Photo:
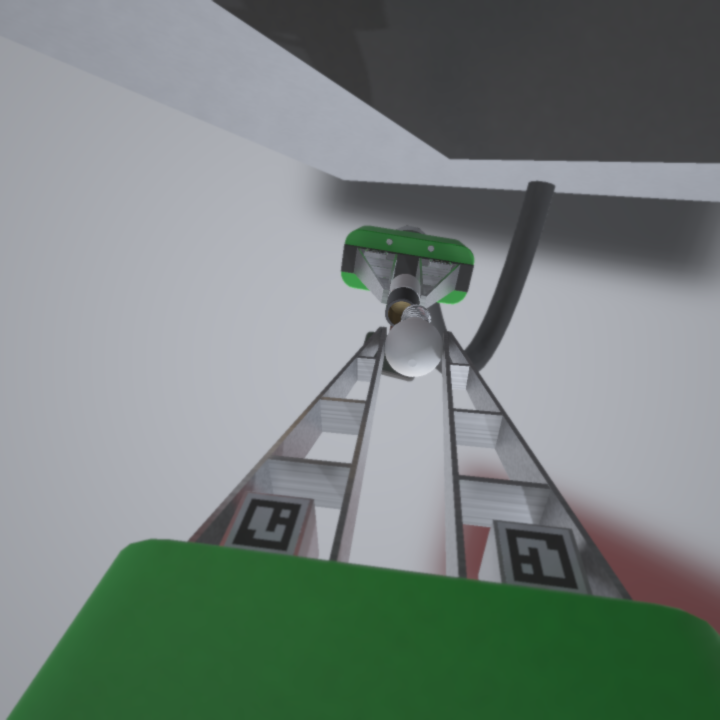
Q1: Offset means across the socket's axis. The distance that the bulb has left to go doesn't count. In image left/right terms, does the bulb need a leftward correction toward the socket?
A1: Yes
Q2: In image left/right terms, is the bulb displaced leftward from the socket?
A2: No
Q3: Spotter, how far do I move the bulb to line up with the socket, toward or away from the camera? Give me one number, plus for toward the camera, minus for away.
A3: -5.1 mm
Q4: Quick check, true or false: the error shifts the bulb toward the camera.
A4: True
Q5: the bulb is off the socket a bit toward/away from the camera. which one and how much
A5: toward, 5.1 mm
